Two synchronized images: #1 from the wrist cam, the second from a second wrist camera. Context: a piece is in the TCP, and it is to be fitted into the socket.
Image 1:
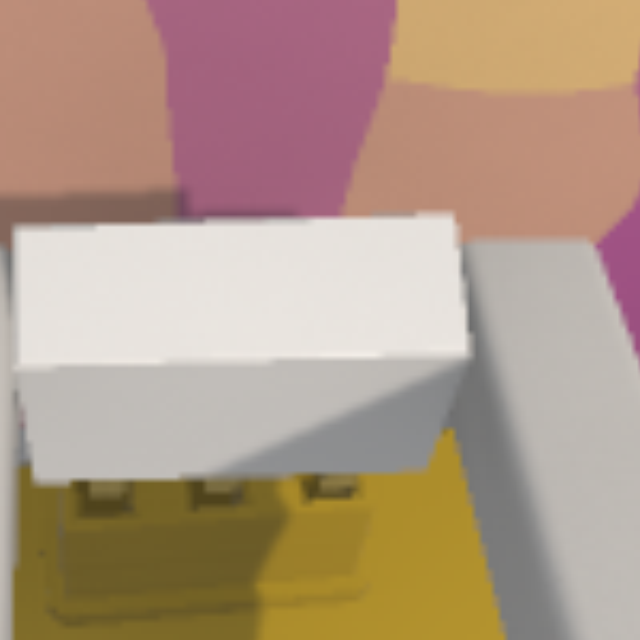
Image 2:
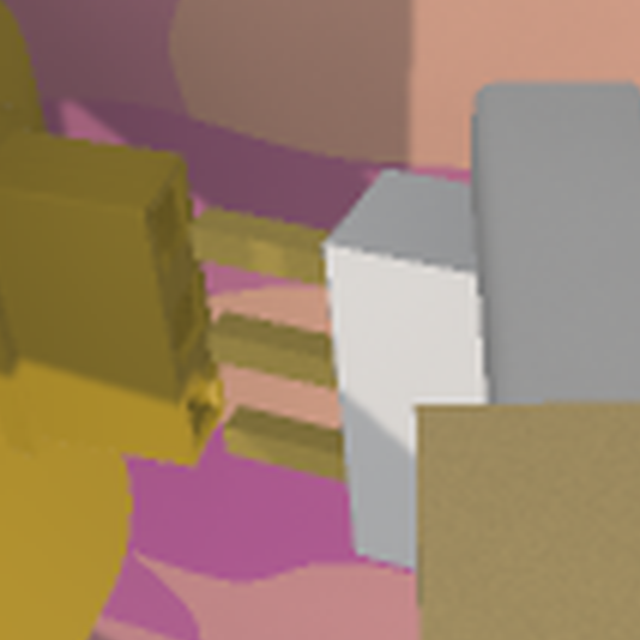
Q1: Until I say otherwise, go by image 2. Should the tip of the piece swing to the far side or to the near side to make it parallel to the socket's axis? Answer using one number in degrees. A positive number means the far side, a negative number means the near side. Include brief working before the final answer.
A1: If it were straight, the piece would be seen about 70° from end-on
It's seen about 63° from end-on
Its rear end leans 70 - 63 = 7° to the near side, so its tip points to the far side
=> -7
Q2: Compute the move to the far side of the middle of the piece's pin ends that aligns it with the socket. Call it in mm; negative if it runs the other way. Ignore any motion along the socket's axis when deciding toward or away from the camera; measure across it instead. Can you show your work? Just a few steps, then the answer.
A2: Image 2: tip at [217, 335], socket at [189, 319]
Image 1: tip at [221, 475], socket at [215, 479]
Let g be the gap along the axis, d the offset away from image 2's camera, and s the offset downward in image 2
s ≈ 1.1 mm
In image 2 it looks 3.0 mm out along the axis: 0.93 g + 0.36 d = 3.0
In image 1 it looks 0.5 mm out along the axis: 0.48 g + 0.76 d - 0.44 s = 0.5
Solving: g = 3.6 mm, d = -1.0 mm
=> 1.0
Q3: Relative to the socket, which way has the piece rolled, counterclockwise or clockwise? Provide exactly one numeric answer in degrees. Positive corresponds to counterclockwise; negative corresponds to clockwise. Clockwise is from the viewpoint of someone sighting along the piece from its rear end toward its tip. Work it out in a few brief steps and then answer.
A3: Across its tip, its midline runs from [198, 216] to [234, 442]
Matched to the socket, that would run from [192, 223] to [239, 435]
So it's rolled about 4° clockwise
=> -4
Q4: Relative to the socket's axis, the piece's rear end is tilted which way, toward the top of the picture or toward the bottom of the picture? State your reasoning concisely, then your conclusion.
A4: Tip at [217, 335]
20 mm back along its center line: [403, 378]
If it were straight, that would be at [412, 369]
The difference has a component of 10.4 px toward the bottom of the picture
At about 10.48 px/mm, that's 10.4 / 10.48 = 1.0 mm
Its rear end leans asin(1.0 / 20) = 3° that way, so its tip points toward the top of the picture
=> Down
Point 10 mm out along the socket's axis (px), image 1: [222, 433]
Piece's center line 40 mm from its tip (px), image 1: [236, 304]
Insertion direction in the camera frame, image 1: [-0.02, 0.52, 0.85]
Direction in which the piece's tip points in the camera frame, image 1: [0.02, 0.41, 0.91]
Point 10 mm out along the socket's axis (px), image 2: [283, 335]
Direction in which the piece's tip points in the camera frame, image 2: [-0.92, -0.23, 0.31]
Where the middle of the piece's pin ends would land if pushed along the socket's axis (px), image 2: [183, 329]
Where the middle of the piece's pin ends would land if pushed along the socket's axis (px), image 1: [218, 491]
